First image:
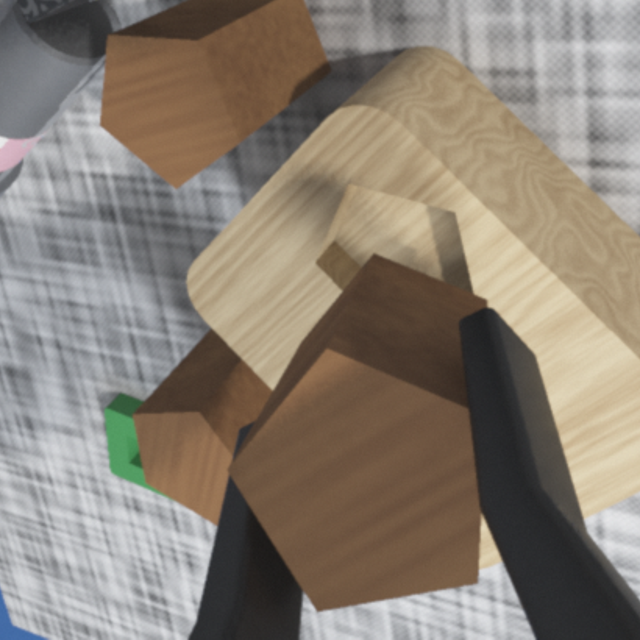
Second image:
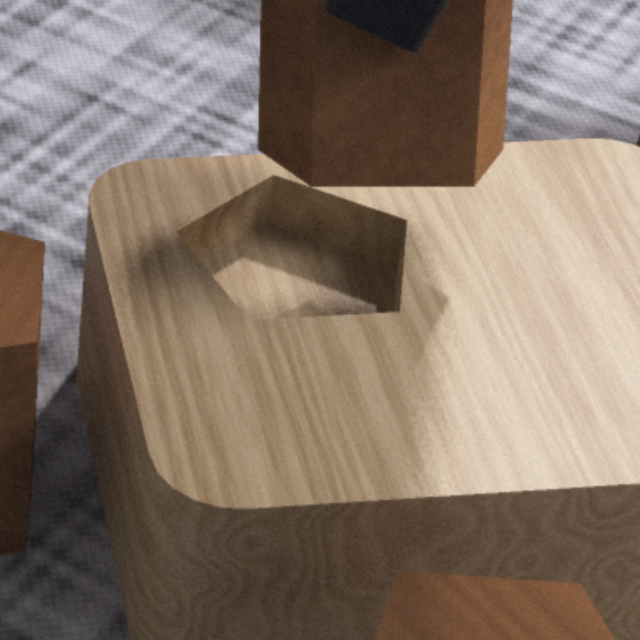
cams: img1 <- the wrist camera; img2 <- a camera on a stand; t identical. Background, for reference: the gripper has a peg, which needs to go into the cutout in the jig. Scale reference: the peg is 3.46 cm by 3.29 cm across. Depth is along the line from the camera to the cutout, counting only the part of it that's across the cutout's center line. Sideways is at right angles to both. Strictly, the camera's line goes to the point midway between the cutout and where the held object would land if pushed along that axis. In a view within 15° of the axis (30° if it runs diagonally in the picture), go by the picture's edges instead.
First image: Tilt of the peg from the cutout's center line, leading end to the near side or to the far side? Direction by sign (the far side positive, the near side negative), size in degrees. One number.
21
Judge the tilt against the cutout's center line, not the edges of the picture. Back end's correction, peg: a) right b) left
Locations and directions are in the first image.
b
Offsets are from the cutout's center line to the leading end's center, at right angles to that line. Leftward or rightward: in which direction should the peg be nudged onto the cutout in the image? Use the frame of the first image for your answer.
Leftward
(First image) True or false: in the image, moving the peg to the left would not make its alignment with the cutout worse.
True
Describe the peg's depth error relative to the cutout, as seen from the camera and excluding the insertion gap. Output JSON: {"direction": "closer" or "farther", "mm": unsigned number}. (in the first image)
{"direction": "farther", "mm": 2.7}
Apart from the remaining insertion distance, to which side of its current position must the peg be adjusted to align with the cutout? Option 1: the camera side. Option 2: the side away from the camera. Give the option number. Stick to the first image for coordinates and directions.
1
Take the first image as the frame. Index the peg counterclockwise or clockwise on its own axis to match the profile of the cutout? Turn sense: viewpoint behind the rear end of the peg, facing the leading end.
counterclockwise
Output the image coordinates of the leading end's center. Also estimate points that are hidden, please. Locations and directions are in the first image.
x=401, y=351
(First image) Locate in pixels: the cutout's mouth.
x=395, y=263
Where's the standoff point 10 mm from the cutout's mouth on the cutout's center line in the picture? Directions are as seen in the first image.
x=376, y=293
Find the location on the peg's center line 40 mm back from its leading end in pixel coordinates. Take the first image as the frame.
x=366, y=481
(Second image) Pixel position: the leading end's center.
x=383, y=159
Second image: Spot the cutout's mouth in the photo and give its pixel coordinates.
x=300, y=249
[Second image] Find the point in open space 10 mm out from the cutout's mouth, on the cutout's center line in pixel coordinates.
x=310, y=194
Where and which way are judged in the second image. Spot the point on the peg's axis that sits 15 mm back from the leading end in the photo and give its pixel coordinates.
x=387, y=53
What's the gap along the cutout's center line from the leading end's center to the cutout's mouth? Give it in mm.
15.8 mm
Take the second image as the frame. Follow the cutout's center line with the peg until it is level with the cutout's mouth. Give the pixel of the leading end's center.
x=366, y=247
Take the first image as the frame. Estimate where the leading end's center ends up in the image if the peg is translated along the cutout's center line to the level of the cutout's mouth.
x=430, y=299
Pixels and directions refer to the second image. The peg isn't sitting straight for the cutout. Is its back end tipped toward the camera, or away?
Away
